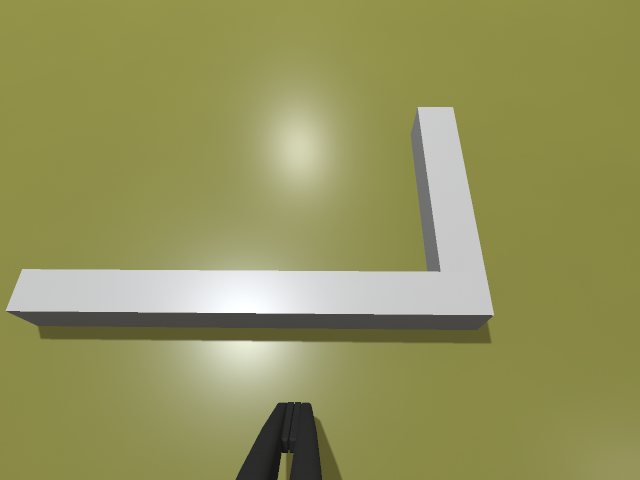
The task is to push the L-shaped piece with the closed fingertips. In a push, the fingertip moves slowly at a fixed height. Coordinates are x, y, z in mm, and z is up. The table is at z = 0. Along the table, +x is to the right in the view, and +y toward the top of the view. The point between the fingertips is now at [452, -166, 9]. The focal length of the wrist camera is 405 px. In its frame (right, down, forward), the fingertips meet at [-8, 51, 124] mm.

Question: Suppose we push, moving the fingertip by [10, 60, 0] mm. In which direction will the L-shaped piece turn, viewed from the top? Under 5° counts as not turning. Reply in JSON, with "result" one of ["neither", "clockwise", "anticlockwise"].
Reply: {"result": "neither"}
